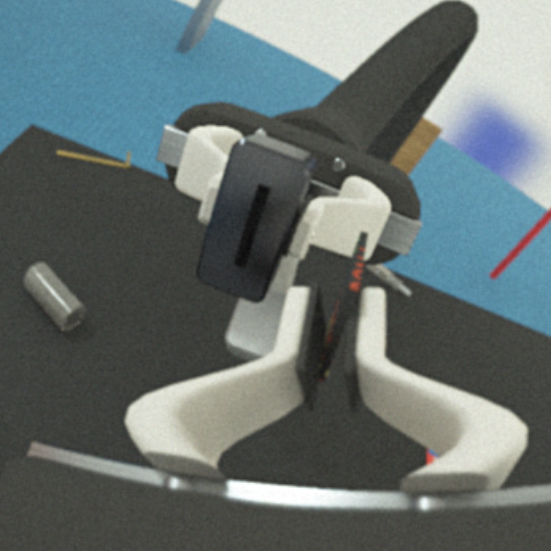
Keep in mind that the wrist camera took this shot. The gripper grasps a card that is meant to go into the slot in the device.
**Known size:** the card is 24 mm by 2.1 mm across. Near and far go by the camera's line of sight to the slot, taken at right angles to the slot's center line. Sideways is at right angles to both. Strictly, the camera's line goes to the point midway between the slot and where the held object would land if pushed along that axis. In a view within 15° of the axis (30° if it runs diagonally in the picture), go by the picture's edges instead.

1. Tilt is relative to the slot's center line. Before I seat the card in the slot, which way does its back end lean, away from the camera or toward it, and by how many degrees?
Away from the camera, by 3 degrees.
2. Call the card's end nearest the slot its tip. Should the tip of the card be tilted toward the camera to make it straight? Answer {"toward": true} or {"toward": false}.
{"toward": false}
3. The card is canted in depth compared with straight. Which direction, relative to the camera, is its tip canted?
Toward the camera
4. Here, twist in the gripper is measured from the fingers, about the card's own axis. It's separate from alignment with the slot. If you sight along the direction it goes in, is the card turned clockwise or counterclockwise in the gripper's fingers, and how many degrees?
Clockwise, 20 degrees
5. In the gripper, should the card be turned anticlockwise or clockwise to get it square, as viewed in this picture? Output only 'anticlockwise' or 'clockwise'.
anticlockwise
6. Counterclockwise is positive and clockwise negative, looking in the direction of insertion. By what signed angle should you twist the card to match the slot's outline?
-3°
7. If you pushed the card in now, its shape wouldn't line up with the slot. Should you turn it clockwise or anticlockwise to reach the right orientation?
Turn it clockwise.
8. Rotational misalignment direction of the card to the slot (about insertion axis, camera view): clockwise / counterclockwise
counterclockwise
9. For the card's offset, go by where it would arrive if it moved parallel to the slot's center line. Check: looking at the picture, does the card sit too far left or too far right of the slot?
Too far right
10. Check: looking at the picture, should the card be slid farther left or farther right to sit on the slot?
Farther left
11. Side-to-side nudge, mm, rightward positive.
-29.8 mm
